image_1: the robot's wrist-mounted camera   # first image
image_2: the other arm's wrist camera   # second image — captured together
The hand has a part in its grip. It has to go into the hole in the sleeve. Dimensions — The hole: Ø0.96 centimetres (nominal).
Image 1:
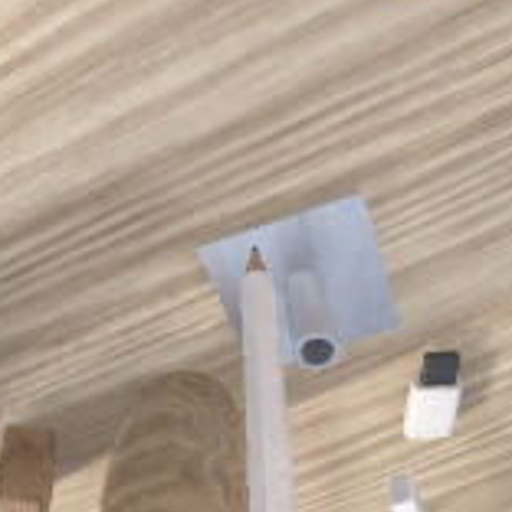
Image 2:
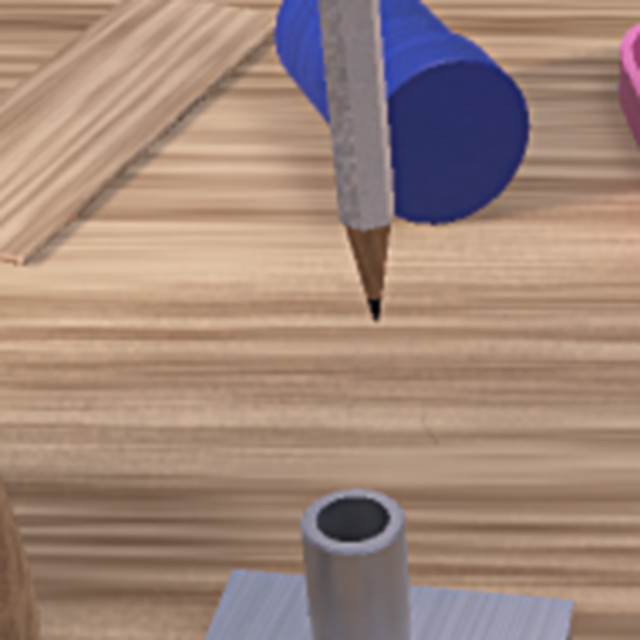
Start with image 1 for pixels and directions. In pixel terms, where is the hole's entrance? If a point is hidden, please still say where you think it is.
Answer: (317, 352)

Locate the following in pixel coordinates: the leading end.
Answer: (254, 247)

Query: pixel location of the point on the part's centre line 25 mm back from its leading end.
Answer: (258, 302)

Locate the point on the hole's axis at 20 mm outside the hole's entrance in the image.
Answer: (326, 397)

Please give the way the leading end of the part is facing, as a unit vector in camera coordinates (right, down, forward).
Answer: [0.05, -0.45, 0.89]

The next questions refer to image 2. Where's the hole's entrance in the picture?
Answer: (352, 519)

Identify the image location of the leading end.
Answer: (376, 320)

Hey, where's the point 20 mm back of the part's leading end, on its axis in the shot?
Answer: (365, 197)

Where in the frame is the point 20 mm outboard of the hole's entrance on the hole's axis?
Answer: (343, 391)

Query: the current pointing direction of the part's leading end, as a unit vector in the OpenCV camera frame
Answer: [0.02, 0.78, 0.63]

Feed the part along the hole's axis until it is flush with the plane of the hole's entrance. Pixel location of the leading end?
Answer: (377, 342)

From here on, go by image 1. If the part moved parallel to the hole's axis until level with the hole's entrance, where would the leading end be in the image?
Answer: (253, 239)

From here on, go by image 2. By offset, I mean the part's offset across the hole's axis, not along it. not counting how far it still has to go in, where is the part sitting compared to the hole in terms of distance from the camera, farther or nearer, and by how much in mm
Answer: farther, 41 mm

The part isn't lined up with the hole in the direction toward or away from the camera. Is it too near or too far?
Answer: Too far

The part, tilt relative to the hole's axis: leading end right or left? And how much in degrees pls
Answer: right, 1°

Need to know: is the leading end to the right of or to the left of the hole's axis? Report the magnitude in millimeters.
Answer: right, 5 mm

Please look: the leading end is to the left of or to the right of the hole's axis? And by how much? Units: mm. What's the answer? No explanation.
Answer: right, 5 mm

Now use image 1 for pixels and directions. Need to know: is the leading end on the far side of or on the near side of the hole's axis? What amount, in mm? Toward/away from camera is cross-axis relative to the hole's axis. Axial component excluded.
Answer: near side, 39 mm

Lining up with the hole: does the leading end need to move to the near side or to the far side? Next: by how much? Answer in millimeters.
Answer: far side, 39 mm
